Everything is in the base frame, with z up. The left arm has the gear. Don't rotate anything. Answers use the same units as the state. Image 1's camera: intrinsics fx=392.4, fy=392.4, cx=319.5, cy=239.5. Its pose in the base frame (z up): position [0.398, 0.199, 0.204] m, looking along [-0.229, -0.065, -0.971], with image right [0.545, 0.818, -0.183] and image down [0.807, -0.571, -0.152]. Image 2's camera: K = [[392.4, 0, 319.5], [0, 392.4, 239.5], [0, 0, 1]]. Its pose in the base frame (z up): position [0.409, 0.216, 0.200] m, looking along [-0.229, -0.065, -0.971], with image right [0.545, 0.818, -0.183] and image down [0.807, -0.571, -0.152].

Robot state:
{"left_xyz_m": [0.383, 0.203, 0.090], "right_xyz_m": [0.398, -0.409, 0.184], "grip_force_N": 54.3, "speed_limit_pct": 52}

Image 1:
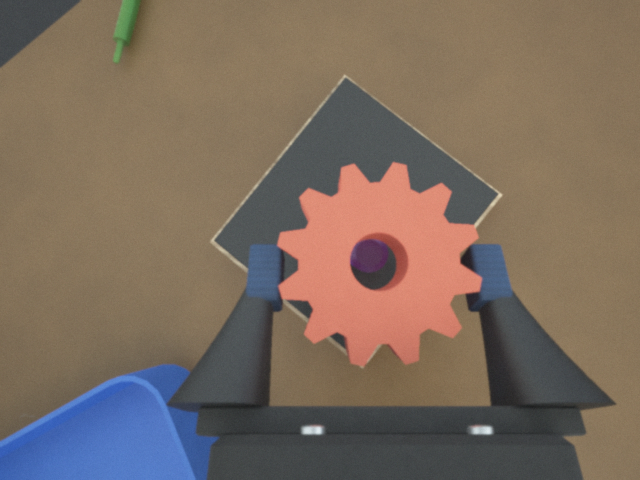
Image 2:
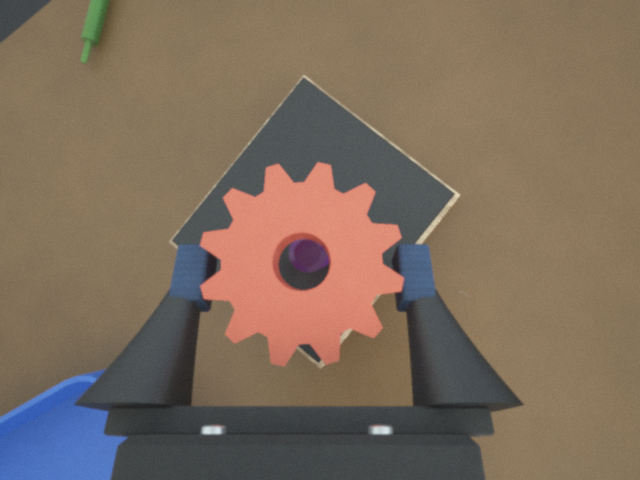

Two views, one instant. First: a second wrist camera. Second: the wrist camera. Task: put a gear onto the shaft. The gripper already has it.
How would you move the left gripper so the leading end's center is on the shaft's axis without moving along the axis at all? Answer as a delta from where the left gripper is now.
[-0.003, 0.002, 0.000]
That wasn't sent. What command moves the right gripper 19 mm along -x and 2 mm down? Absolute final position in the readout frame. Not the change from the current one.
[0.379, -0.409, 0.182]
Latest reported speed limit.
52%
